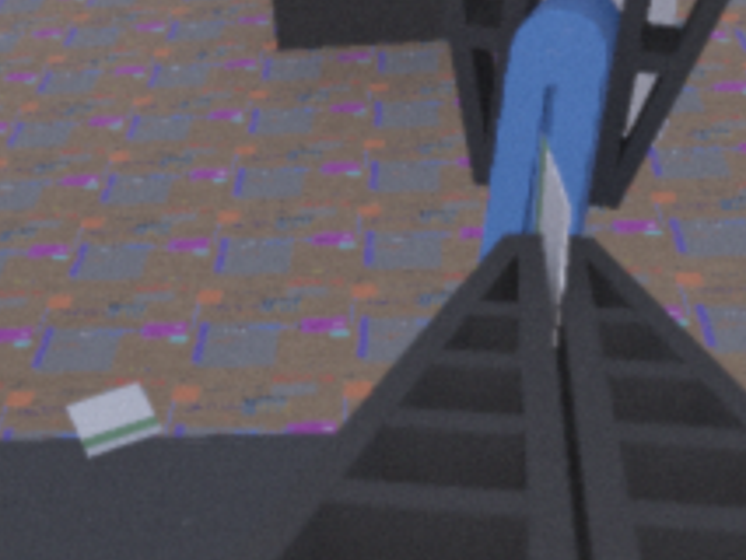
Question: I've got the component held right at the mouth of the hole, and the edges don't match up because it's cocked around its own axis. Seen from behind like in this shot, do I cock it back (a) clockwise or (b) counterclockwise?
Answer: a
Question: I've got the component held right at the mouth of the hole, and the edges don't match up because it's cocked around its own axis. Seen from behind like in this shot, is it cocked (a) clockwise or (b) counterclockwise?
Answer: b
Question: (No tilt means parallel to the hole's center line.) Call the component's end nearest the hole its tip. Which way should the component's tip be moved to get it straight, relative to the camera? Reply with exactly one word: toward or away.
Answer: toward
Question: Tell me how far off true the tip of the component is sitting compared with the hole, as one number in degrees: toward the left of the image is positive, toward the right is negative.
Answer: 12°
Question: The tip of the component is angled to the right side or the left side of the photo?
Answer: It is angled to the left side.
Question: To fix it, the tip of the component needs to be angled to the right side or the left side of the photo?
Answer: It needs to be angled to the right side.
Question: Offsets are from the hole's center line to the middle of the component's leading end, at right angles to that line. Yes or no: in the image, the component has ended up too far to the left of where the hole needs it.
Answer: No
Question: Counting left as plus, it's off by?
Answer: -2.5 mm
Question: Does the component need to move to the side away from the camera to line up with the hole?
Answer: No
